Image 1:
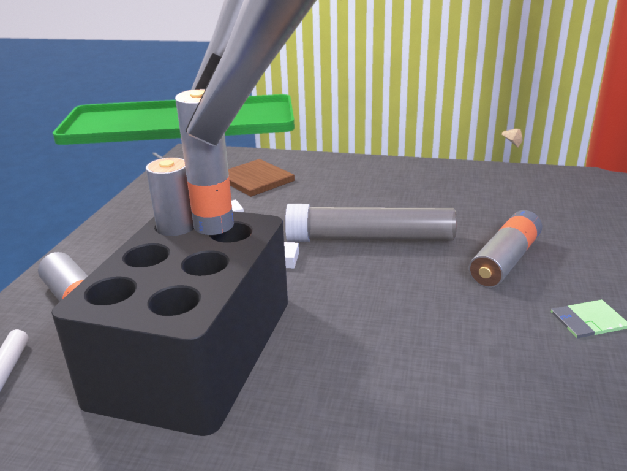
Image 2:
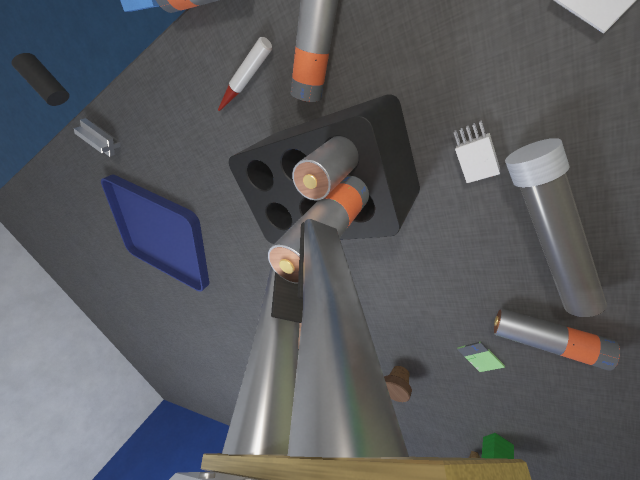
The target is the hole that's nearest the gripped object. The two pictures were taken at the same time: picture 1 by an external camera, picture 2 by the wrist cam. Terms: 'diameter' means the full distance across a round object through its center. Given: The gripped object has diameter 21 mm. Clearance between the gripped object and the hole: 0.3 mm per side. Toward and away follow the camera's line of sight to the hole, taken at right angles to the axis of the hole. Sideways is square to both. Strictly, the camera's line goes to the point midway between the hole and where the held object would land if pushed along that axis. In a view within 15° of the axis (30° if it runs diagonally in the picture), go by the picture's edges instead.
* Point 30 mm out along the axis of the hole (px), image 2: [336, 231]
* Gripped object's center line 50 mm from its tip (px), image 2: [310, 239]
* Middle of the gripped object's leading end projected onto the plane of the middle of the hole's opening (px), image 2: [353, 190]
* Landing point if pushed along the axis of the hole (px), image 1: [214, 228]
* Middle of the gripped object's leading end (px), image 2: [352, 192]

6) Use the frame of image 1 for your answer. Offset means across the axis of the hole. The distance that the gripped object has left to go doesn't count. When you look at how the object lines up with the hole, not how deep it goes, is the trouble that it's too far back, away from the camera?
Yes

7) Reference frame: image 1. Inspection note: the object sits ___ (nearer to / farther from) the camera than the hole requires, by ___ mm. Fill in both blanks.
Farther from, 5.4 mm
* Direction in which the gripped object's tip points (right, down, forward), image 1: [0.03, 0.86, 0.51]
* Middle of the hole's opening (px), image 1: [231, 231]

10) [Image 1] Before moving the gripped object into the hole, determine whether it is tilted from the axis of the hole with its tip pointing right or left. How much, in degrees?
0°

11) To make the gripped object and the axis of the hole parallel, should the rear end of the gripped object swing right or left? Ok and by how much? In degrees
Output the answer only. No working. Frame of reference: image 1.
0°

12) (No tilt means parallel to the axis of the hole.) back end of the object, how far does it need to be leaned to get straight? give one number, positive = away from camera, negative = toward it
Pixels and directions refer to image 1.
+2°

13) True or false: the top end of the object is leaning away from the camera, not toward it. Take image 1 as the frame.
False
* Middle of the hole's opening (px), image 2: [356, 205]
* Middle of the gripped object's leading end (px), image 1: [213, 225]
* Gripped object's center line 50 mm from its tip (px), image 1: [202, 135]
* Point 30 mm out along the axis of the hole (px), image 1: [225, 178]

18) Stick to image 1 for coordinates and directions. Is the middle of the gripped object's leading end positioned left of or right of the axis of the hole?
Left

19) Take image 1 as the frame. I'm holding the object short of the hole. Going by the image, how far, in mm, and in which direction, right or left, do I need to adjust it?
8.4 mm, right
